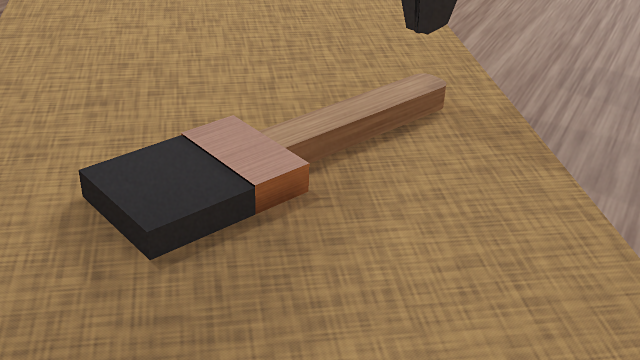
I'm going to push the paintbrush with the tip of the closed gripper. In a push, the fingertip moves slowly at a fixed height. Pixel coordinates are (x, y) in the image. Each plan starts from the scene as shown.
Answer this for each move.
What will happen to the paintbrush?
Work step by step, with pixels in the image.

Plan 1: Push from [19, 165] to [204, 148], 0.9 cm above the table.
Center of mass: [263, 154]
Looking along the push, its line passes 0.5 cm left of the center of mass.
The fingertip meets that side 63° from head-on, so it slides along it, and the force ends up right of the center of mass.
That turns it counterclockwise.
Answer: It slides, and turns counterclockwise by about 10° (seen from above).

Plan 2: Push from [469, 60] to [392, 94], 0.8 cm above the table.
Center of mass: [263, 154]
The line of the push goes through the center of mass.
That leaves almost no lever to turn it.
Answer: It slides along with almost no turn.

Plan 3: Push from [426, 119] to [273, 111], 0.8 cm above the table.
Center of mass: [263, 154]
Looking along the push, its line passes 3.5 cm right of the center of mass.
Pushing on the right turns it counterclockwise.
Answer: It slides, and turns counterclockwise by about 30° (seen from above).

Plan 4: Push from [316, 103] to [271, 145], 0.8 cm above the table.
Center of mass: [263, 154]
Looking along the push, its line passes 0.1 cm left of the center of mass.
The fingertip meets that side 66° from head-on, so it slides along it, and the force ends up left of the center of mass.
That turns it clockwise.
Answer: It slides, and turns clockwise by about 10° (seen from above).

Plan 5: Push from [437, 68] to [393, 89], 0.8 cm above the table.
Center of mass: [263, 154]
The line of the push goes through the center of mass.
That leaves almost no lever to turn it.
Answer: It slides along with almost no turn.
